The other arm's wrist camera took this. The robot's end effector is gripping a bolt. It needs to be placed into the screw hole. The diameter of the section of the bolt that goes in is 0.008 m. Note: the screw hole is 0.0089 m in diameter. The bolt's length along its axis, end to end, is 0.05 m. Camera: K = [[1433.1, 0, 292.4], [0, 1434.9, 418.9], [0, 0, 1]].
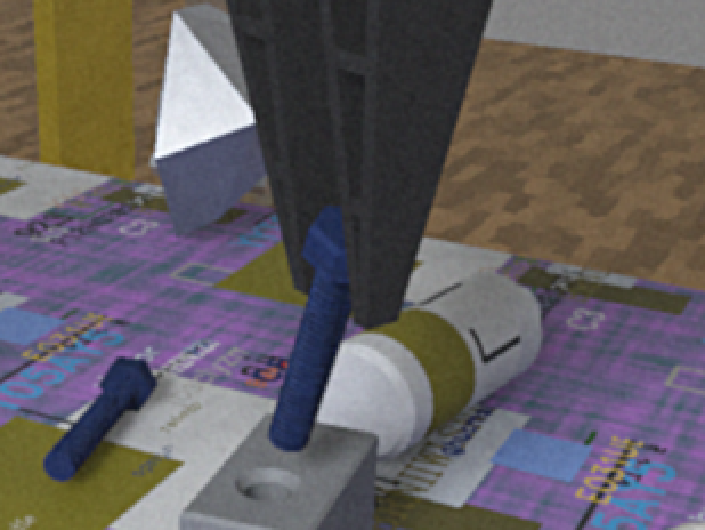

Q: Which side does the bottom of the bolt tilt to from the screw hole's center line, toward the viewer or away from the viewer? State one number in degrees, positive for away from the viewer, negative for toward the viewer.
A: 18

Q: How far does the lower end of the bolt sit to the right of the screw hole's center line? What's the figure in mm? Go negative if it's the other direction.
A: 3.3

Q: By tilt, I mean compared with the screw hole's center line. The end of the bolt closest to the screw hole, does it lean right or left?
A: It leans left.

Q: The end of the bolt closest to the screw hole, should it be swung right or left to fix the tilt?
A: It should be swung right.

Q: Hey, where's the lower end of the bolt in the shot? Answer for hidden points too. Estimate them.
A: [288, 438]

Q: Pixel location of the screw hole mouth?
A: [268, 484]

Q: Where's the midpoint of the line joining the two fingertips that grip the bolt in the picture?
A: [344, 304]

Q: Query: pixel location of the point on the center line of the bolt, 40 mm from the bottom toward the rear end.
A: [338, 275]

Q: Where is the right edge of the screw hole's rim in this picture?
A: [292, 485]

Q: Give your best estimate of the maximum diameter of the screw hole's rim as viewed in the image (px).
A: 47 px

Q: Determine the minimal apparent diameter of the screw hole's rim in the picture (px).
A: 23 px

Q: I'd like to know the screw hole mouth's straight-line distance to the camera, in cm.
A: 27.1 cm

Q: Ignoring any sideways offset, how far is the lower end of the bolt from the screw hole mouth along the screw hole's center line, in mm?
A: 10.0 mm

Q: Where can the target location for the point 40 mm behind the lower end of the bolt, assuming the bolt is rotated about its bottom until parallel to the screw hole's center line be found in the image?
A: [295, 233]

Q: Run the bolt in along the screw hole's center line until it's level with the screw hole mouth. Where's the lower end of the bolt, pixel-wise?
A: [286, 485]
